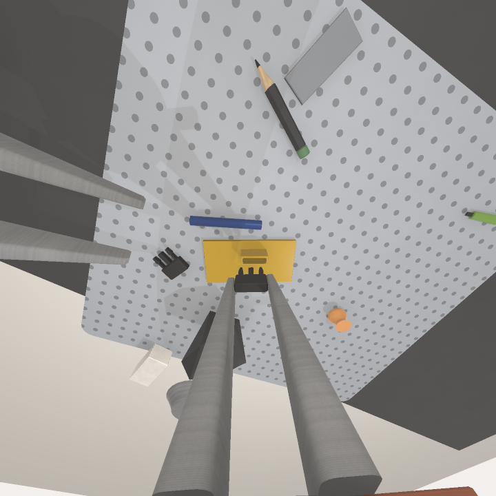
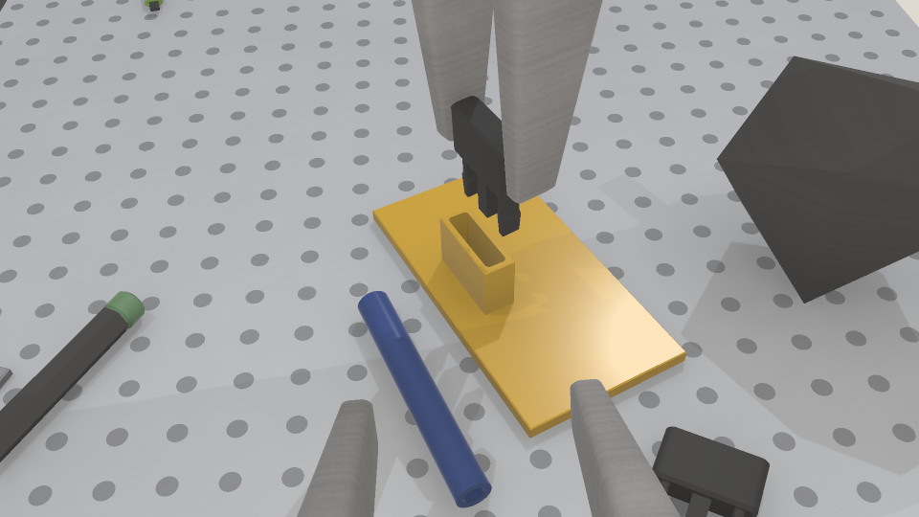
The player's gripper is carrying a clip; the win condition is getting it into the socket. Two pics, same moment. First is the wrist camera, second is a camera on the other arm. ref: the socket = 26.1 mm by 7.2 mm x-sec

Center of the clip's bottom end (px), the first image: [250, 269]
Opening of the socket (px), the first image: [254, 260]
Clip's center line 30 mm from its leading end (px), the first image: [251, 285]
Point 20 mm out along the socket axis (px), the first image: [255, 270]
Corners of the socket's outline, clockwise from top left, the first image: [242, 258], [266, 257], [266, 263], [242, 263]
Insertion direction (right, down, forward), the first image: [-0.03, -0.40, 0.92]
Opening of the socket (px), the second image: [476, 238]
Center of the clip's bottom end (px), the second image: [491, 210]
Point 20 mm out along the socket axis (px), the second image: [475, 191]
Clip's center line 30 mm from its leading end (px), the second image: [488, 135]
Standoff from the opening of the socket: 14.6 mm
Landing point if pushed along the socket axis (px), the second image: [491, 244]
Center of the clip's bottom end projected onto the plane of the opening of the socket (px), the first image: [250, 263]

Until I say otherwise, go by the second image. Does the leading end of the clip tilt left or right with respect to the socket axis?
Right

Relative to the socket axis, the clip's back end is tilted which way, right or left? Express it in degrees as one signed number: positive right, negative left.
-2

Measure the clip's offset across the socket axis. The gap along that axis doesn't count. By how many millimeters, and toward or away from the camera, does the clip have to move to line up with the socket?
2.6 mm away from the camera.

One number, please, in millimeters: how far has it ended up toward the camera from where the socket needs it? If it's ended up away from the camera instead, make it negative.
+2.6 mm

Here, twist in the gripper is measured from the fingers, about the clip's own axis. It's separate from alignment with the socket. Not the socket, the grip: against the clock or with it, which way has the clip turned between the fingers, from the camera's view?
with

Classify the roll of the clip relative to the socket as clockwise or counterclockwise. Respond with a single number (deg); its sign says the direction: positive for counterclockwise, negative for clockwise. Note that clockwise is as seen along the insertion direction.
2

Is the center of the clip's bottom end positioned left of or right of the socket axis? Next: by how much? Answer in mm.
Right, 4.7 mm

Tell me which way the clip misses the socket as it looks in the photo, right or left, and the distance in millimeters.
Right, 4.7 millimeters

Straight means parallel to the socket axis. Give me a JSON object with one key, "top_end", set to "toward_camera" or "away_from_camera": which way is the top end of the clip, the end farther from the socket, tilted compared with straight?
{"top_end": "toward_camera"}

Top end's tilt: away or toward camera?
toward
